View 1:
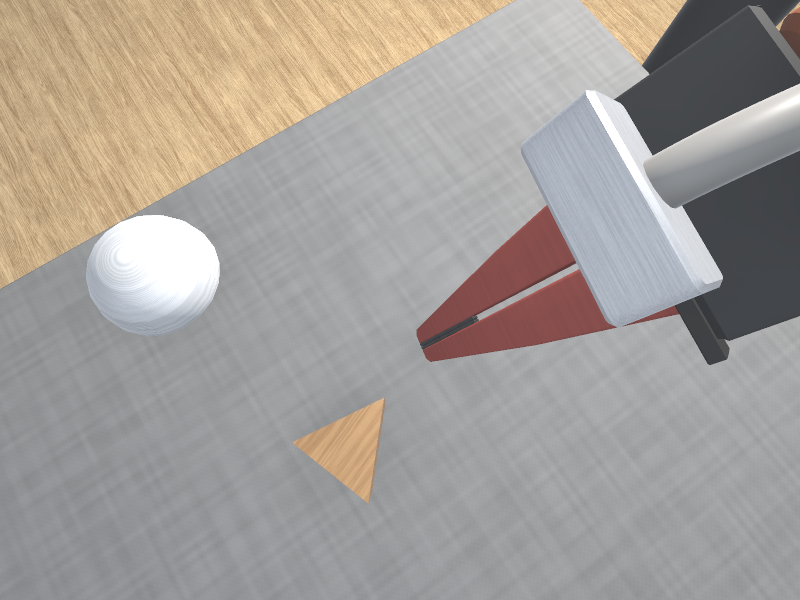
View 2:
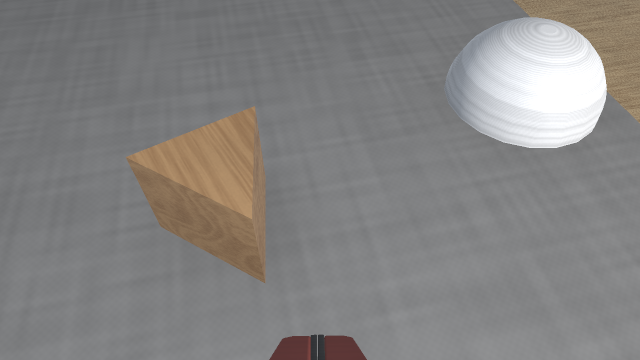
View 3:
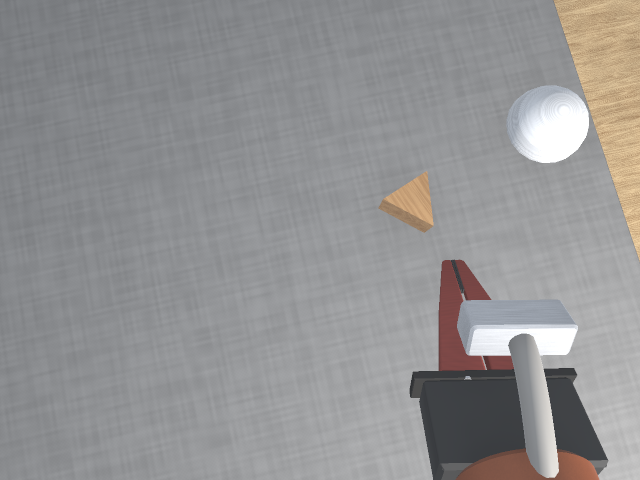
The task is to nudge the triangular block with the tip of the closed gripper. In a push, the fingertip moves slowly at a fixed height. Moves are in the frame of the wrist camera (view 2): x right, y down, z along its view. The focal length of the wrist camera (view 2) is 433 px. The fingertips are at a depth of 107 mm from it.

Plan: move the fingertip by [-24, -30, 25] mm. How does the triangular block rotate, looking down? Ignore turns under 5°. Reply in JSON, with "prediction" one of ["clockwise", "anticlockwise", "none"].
{"prediction": "none"}

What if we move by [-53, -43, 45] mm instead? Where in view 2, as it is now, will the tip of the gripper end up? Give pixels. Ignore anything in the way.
[167, 172]

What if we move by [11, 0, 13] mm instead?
[358, 324]

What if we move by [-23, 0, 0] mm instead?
[222, 342]
